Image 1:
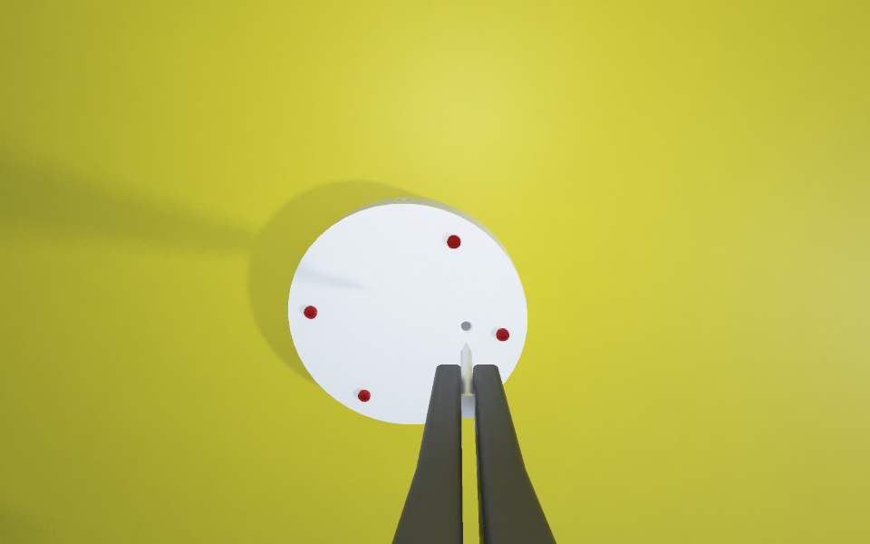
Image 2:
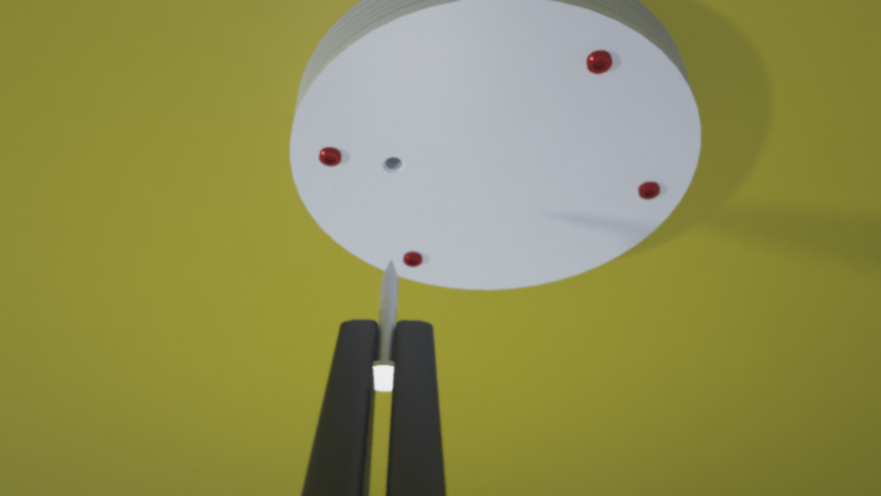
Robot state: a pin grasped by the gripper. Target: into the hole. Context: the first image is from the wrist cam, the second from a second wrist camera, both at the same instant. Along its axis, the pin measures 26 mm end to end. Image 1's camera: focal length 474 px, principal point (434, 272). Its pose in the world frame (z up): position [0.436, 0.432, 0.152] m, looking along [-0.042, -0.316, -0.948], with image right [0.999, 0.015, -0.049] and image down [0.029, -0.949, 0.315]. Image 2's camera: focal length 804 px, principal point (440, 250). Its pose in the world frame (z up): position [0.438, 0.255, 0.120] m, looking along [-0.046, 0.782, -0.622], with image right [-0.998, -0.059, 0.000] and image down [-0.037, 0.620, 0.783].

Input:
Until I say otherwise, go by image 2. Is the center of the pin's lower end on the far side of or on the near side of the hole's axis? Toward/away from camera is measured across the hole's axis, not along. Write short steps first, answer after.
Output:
Image 2: leading end at (391, 261), hole at (393, 165)
Image 1: leading end at (466, 343), hole at (465, 326)
Let g be the gap along the axis, d the offset away from image 2's camera, and s the offset to the right in image 2
s ≈ 0.4 mm
In image 2 it looks 17.2 mm out along the axis: 0.71 g + 0.7 d = 17.2
In image 1 it looks 4.5 mm out along the axis: 0.42 g - 0.9 d - 0.07 s = 4.5
Solving: g = 20.0 mm, d = 4.3 mm
Answer: Far side
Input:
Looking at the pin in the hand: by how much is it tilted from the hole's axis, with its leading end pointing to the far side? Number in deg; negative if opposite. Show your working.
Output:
If it were straight, the pin would be seen about 52° from end-on
It's seen about 45° from end-on
Its back end leans 52 - 45 = 7° to the near side, so its leading end points to the far side
Answer: 7
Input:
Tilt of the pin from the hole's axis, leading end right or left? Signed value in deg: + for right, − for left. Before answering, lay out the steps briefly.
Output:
Leading end at (391, 261)
20 mm back along its center line: (385, 347)
If it were straight, that would be at (386, 356)
The difference has a component of 1.3 px left
At about 6.09 px/mm, that's 1.3 / 6.09 = 0.2 mm
Its back end leans asin(0.2 / 20) = 1° that way, so its leading end points right
Answer: 1
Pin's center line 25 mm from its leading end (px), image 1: (467, 403)
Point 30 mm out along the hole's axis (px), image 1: (467, 375)
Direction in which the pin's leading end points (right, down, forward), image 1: [0.04, -0.43, 0.90]
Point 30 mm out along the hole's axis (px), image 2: (387, 292)
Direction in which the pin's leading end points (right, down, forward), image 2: [0.00, -0.70, 0.72]
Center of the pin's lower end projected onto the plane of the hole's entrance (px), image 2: (395, 180)
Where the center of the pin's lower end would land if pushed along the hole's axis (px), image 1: (465, 314)
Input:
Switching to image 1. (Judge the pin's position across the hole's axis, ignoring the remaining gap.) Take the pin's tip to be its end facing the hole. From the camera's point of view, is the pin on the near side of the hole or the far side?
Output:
The near side.
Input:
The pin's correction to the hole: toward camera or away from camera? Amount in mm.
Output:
Away from camera, 4.3 mm.
